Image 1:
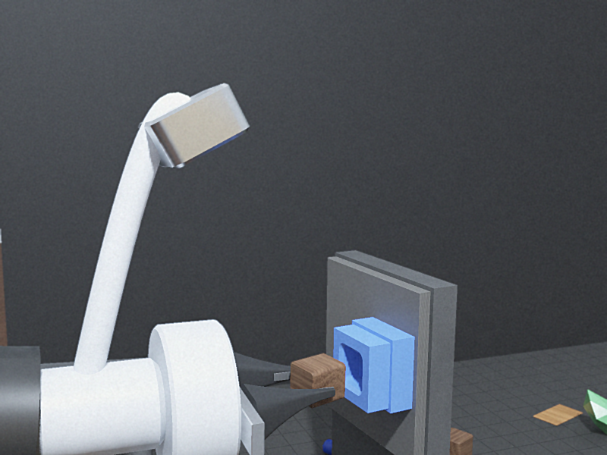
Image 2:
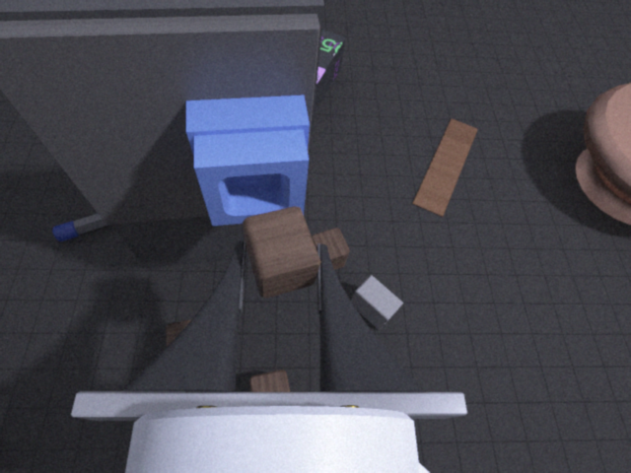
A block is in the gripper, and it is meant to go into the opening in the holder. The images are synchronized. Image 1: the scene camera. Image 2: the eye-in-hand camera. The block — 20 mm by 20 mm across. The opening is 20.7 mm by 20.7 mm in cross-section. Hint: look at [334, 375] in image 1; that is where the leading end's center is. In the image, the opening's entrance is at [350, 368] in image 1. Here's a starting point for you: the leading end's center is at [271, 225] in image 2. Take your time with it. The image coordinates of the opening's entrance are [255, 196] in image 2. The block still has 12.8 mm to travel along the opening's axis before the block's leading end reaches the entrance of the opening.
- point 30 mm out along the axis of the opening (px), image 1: [301, 378]
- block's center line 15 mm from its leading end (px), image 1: [312, 381]
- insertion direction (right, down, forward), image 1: [0.88, -0.07, 0.46]
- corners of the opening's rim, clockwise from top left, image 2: [223, 181], [284, 176], [284, 209], [230, 213]
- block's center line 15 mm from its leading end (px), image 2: [283, 262]
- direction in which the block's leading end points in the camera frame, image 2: [-0.32, -0.86, 0.40]
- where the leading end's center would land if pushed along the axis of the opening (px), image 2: [267, 195]
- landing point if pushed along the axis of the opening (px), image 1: [354, 371]

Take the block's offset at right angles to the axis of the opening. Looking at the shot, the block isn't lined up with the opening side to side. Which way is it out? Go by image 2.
Right

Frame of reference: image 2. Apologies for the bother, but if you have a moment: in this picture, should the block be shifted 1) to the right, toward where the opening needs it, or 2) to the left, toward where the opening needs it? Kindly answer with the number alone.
2

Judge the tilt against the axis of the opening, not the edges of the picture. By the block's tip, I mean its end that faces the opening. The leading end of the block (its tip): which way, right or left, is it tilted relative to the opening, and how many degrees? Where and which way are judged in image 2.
Left, 10°

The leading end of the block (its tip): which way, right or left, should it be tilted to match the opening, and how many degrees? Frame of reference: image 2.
Right, 10°

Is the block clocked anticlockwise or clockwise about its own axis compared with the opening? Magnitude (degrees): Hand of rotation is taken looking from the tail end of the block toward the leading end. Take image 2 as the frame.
2 degrees clockwise

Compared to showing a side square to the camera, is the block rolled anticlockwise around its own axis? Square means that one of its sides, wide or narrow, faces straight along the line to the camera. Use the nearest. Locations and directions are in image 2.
no
